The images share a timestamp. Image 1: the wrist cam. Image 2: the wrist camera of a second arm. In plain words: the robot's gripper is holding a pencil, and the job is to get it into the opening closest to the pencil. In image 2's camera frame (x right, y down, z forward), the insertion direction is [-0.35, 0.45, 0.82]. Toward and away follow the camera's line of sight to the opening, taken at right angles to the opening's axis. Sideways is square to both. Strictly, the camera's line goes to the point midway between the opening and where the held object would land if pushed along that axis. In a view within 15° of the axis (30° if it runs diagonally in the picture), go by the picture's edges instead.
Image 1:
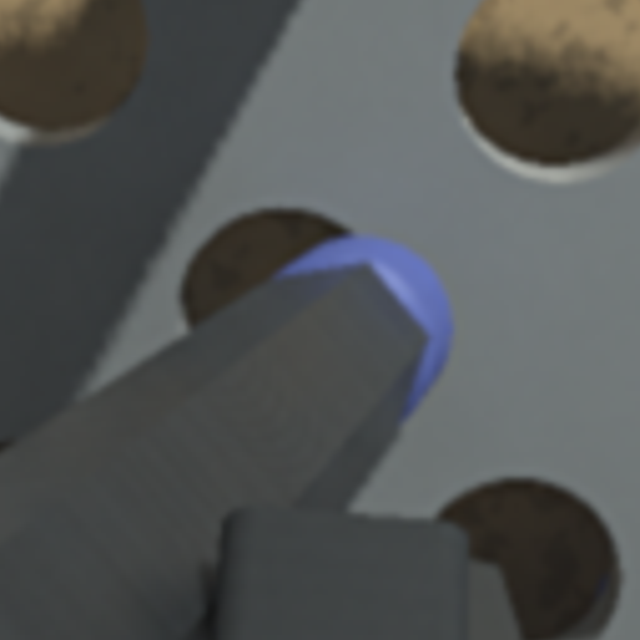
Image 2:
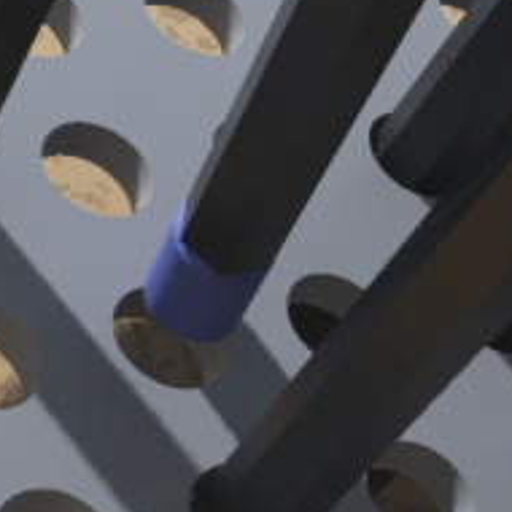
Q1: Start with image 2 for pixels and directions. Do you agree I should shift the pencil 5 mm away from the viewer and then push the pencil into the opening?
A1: No. That move goes the wrong way. Swing the pencil's tail end 4.3 deg to the right and 8.5 deg away from the viewer, pivoting on its leading end. Move the pencil 5 mm toward the viewer. Then slide it straight in.
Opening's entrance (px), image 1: (283,313)
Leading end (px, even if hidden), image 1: (364,325)
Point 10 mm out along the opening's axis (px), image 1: (279,350)
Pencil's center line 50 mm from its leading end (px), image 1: (216,465)
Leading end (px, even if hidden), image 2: (190,303)
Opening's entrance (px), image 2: (169,337)
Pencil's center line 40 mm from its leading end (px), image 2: (325,49)
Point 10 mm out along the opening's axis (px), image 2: (210,278)
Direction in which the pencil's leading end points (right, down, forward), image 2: [-0.22, 0.38, 0.90]
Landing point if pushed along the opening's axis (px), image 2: (187,308)
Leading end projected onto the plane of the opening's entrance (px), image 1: (364,322)
